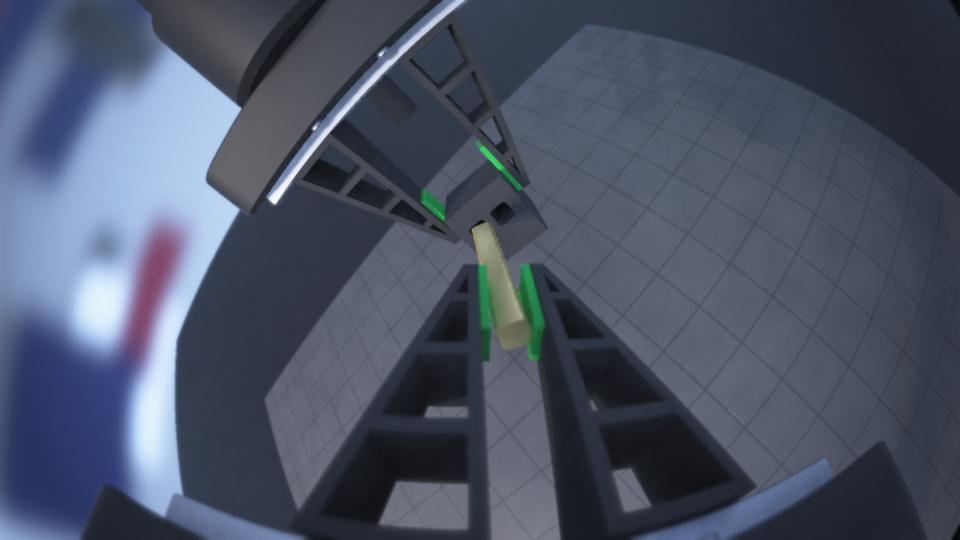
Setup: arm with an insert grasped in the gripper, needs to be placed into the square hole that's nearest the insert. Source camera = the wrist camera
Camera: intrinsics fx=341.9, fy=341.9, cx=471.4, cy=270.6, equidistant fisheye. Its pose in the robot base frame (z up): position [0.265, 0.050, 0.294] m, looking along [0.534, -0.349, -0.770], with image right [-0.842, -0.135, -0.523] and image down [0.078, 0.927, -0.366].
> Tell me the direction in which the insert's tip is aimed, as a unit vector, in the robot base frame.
[0.50, -0.75, -0.44]
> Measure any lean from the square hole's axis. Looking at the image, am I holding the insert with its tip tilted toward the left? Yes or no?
Yes
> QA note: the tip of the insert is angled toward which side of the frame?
Left
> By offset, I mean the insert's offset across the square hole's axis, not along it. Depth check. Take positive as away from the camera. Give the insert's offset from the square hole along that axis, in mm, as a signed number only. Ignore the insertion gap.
-3.9
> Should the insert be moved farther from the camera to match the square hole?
Yes
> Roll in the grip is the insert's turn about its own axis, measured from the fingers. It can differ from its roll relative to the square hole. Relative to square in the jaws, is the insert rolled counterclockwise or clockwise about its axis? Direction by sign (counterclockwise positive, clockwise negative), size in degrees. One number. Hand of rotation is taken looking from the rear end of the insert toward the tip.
+22.3
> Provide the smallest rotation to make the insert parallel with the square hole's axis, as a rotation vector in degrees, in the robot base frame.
[-1, 1, -3]
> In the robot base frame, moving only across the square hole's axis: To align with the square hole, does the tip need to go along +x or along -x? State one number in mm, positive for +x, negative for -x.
+1.7
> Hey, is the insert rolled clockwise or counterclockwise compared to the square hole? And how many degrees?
19.5 degrees clockwise
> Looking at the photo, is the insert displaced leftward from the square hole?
No
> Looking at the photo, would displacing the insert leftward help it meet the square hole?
Yes
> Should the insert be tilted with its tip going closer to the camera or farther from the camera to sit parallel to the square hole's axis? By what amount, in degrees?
2.1 degrees closer
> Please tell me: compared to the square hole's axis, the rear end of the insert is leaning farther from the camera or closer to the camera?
closer
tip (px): (484, 233)
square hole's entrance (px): (481, 231)
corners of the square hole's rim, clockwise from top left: (467, 230), (482, 218), (495, 231), (480, 243)
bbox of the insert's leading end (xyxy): [470, 220, 497, 245]
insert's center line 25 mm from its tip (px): (493, 263)
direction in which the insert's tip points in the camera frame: [-0.09, -0.49, 0.87]
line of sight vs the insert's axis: 24.4 degrees
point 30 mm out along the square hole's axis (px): (486, 269)
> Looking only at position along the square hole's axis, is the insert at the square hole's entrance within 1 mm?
no
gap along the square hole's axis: 10.3 mm
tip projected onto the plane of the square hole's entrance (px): (482, 222)
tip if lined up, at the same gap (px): (482, 242)
